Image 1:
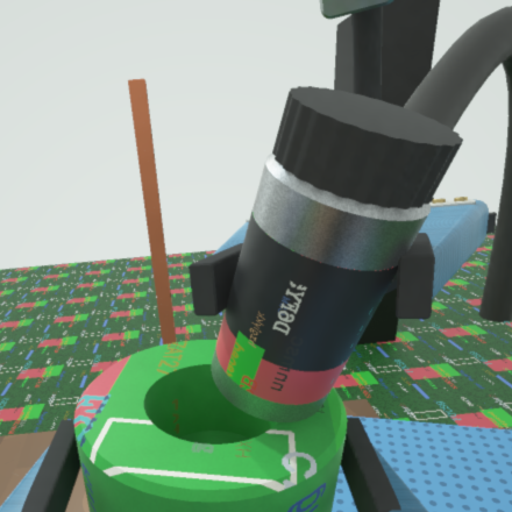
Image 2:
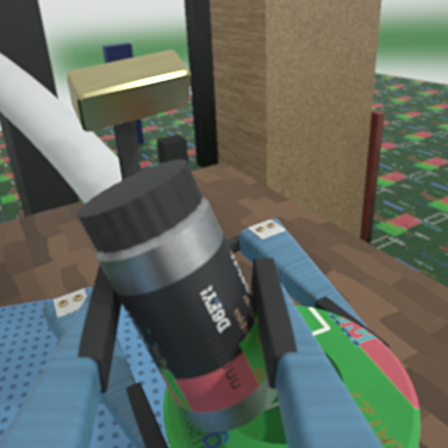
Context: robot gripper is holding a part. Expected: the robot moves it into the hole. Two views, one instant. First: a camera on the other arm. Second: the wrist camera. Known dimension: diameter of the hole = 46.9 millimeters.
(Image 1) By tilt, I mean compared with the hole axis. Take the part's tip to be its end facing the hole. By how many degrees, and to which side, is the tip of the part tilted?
12.1° to the left

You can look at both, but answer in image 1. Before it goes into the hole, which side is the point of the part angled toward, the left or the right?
It's angled toward the left.

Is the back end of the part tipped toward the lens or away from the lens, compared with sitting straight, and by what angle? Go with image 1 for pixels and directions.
Toward the lens, 13.5°

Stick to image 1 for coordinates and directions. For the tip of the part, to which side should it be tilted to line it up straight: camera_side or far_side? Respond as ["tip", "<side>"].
["tip", "camera_side"]

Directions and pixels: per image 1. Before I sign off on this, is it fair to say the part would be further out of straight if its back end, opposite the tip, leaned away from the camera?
No

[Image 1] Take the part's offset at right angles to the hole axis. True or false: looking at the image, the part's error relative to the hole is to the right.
True
